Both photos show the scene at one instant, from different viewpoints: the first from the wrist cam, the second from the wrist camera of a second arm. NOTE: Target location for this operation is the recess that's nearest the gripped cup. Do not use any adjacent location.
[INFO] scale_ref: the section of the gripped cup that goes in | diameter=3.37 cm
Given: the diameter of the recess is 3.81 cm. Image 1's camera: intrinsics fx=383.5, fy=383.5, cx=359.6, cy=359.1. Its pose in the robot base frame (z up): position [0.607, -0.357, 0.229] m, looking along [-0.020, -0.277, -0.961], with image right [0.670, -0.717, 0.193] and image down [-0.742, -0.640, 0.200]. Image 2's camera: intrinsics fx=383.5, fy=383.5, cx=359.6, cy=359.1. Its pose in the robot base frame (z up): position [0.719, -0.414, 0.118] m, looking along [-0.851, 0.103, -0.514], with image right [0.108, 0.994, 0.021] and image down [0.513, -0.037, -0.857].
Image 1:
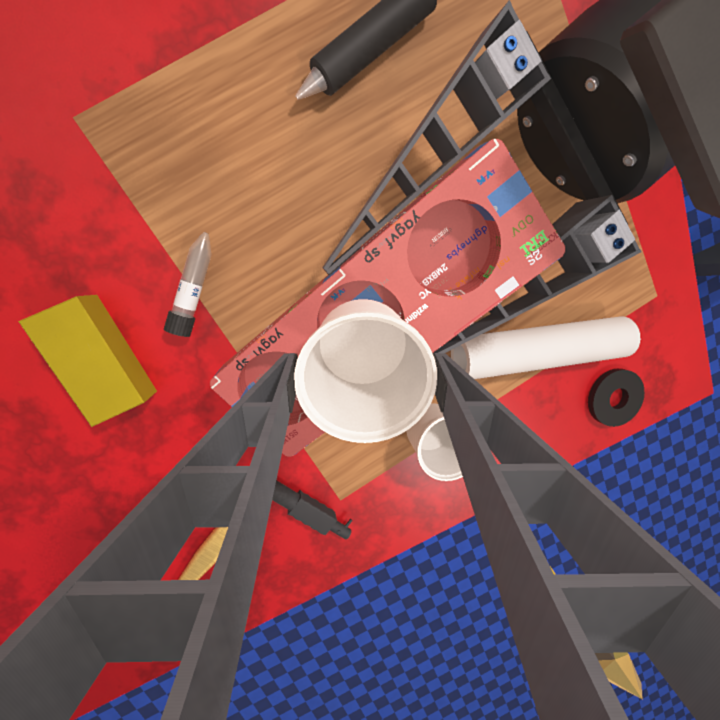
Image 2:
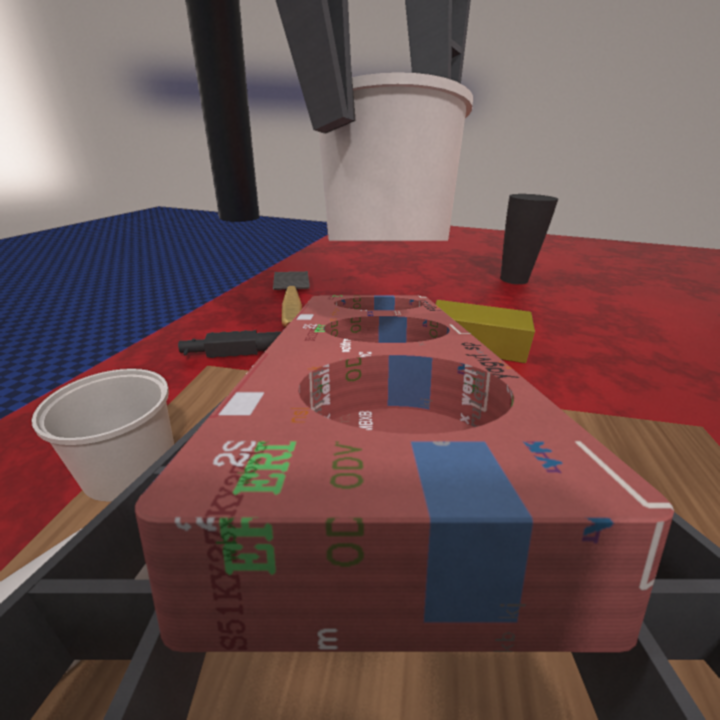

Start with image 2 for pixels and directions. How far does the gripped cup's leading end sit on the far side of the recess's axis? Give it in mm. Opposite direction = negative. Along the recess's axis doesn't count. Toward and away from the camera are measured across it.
0.0
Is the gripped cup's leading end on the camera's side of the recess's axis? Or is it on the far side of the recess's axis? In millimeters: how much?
0.0 mm
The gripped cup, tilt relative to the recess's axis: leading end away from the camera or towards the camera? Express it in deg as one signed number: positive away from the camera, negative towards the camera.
0
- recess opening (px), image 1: (361, 324)
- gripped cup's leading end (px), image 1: (362, 344)
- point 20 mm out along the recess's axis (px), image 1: (362, 339)
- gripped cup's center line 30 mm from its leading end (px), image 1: (365, 377)
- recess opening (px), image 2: (386, 327)
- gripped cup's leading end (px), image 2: (387, 240)
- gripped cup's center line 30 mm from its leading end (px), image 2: (390, 120)
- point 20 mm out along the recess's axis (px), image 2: (387, 259)
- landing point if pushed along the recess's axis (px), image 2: (386, 327)
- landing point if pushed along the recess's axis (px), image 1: (361, 324)
